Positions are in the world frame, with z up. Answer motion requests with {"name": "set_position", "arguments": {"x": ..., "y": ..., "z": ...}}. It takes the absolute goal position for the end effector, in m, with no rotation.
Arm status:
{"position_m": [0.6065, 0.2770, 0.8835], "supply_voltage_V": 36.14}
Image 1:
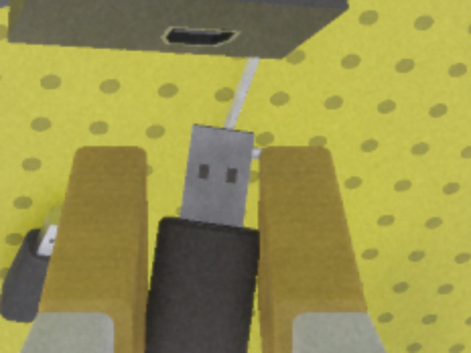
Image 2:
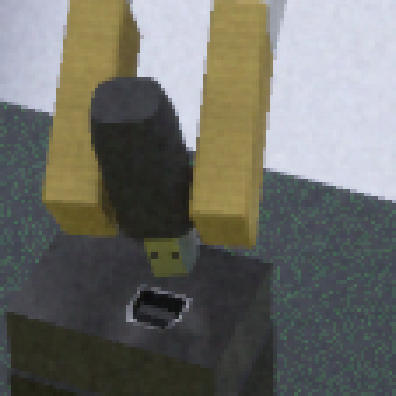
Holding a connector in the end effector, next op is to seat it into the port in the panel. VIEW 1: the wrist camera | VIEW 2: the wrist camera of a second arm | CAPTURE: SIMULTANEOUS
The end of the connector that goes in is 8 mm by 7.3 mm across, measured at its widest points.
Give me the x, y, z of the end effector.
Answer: [0.6065, 0.2770, 0.8835]
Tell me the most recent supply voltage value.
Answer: 36.14 V
